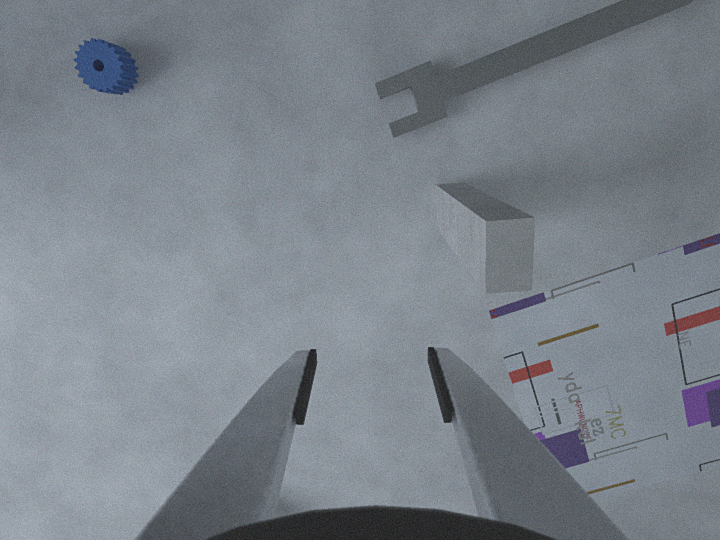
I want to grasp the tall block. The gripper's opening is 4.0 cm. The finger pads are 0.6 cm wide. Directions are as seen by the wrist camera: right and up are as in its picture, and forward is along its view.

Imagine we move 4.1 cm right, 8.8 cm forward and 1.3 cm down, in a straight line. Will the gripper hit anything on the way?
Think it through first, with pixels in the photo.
Path of the gripper's tip: (372, 354) to (439, 345)
Height above the table: 16.0 cm to 8.0 cm
Nothing is in the way.
Answer: No.
